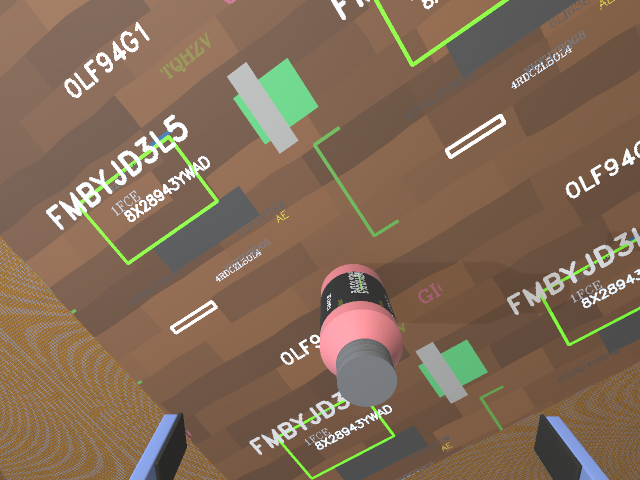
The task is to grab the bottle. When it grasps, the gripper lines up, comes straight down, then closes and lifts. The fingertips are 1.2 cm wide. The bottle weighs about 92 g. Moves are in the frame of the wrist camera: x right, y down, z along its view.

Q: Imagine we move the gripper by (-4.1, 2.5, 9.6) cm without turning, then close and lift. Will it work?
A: No.

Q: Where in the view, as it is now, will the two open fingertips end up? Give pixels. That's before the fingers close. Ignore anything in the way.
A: (170, 388) and (358, 389)

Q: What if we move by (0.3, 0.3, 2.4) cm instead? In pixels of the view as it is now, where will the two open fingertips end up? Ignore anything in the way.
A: (216, 405) and (504, 406)
